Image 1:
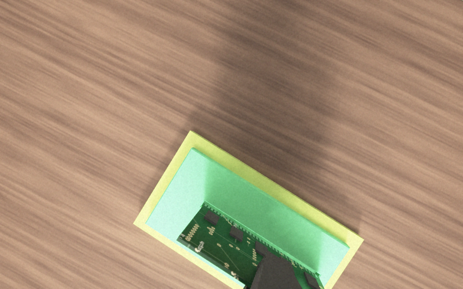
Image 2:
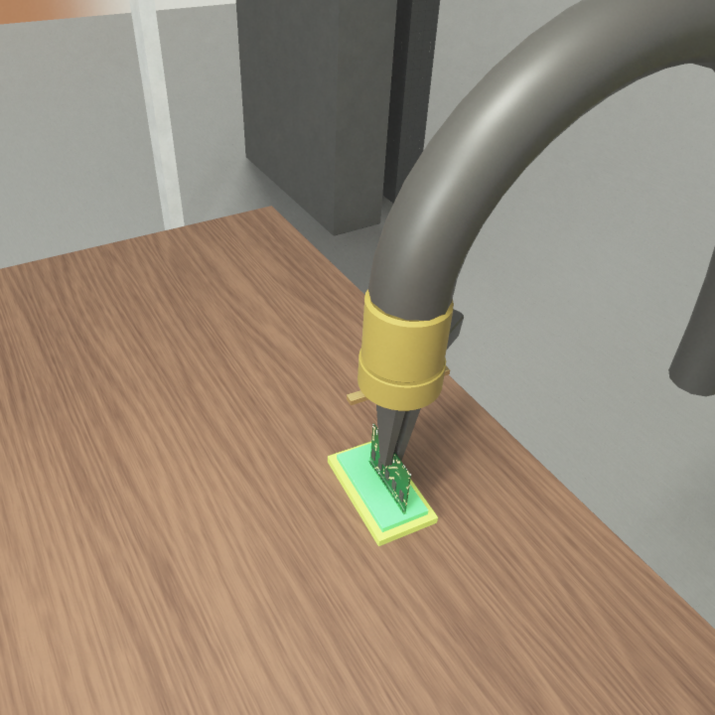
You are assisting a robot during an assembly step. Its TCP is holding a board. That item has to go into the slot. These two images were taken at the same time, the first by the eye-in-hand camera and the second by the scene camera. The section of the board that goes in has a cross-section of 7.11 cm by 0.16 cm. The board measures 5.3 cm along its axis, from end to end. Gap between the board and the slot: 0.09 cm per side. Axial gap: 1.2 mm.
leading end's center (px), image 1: (260, 240)
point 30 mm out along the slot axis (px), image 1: (261, 264)
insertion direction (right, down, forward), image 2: [-0.04, 0.77, 0.64]
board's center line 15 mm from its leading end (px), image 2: (388, 475)
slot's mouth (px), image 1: (259, 240)
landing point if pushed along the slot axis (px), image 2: (387, 485)
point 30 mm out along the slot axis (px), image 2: (389, 465)
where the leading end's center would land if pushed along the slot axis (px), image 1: (260, 239)
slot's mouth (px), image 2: (386, 486)
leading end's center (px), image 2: (387, 485)
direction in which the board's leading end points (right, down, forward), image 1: [0.07, -0.02, 1.00]
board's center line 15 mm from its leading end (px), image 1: (260, 251)
